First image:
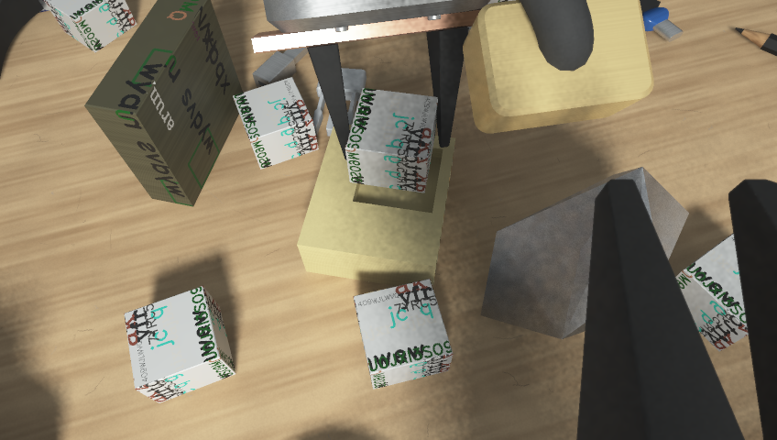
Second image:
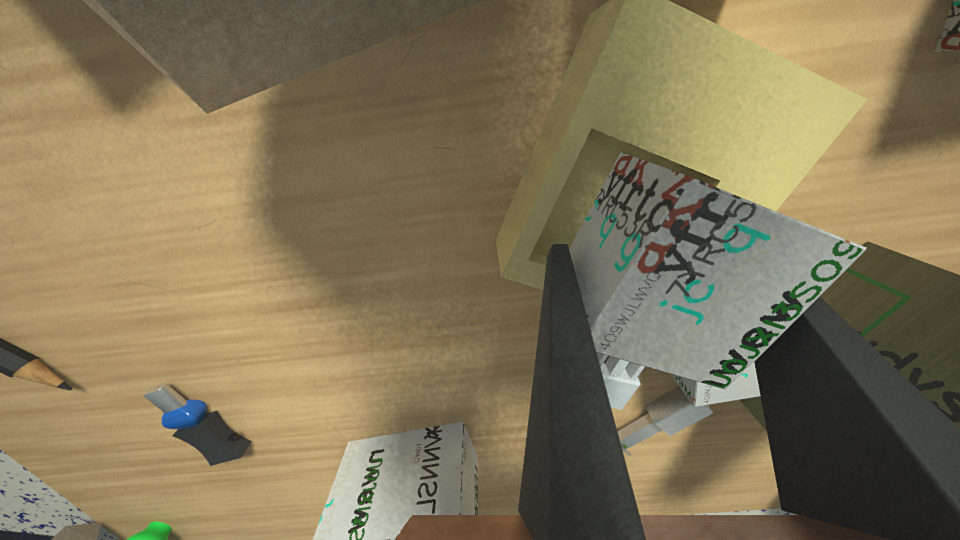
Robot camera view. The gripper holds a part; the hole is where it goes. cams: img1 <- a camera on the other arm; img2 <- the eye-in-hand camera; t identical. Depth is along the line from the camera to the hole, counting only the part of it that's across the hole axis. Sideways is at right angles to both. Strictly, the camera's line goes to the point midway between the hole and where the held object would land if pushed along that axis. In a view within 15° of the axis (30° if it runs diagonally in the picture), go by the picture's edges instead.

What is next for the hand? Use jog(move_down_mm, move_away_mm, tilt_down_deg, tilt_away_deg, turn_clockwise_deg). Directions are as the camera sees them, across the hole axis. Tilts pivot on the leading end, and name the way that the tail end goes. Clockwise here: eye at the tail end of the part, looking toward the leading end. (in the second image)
jog(0.0, -2.6, 0, 0, 0)

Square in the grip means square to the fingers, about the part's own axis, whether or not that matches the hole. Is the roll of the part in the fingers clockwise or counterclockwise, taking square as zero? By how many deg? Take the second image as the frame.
Clockwise, 19 deg
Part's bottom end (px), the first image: [393, 158]
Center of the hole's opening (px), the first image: [399, 174]
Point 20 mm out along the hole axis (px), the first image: [398, 147]
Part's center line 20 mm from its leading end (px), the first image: [393, 128]
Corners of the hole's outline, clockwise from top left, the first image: [368, 139], [443, 149], [432, 213], [352, 201]
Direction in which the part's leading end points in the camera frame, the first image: [0.02, 0.51, 0.86]
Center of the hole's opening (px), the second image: [618, 222]
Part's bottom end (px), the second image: [643, 245]
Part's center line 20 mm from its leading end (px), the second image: [695, 289]
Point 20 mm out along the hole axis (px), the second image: [656, 255]
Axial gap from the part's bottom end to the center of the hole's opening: 10.8 mm
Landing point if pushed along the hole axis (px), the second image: [625, 228]
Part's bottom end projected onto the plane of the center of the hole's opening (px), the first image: [394, 172]
